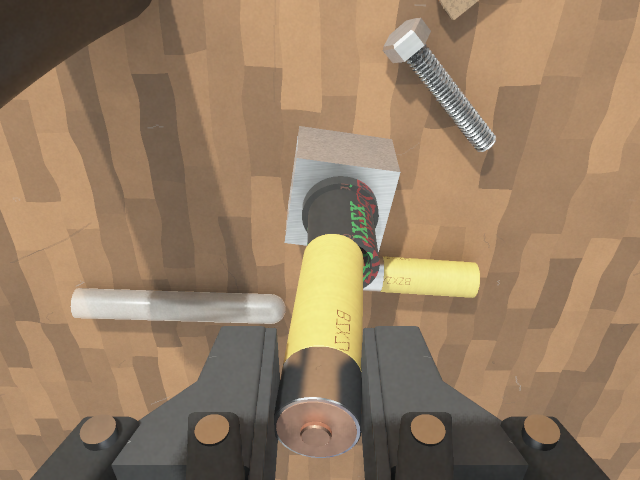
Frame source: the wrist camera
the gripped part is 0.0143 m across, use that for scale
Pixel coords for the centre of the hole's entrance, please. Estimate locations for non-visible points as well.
(343, 266)
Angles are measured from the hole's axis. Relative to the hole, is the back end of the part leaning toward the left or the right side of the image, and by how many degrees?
Toward the left side, 4.0 degrees
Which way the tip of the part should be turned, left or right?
It should be turned to the left.
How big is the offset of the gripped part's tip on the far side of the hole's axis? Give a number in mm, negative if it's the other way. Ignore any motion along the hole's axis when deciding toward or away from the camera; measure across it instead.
-16.6
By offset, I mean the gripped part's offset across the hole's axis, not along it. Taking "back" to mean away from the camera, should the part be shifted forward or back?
back
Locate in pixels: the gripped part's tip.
(333, 258)
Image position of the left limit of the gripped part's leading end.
(303, 259)
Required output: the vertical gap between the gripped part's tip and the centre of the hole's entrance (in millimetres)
17.9 mm
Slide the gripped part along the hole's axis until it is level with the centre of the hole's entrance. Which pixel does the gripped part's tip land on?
(331, 217)
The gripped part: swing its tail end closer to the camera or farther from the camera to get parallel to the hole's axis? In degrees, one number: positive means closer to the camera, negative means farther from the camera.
-4.8
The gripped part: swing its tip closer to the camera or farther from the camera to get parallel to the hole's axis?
Closer
